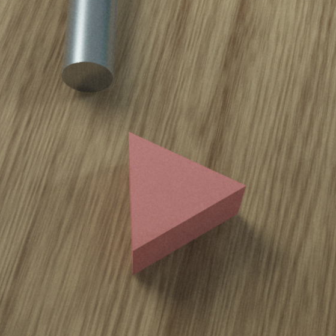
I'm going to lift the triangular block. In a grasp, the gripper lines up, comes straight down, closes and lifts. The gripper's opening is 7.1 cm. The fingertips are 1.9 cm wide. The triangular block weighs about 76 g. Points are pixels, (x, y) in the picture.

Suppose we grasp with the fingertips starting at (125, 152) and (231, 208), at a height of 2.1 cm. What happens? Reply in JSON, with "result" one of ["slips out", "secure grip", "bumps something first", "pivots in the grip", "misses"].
{"result": "bumps something first"}
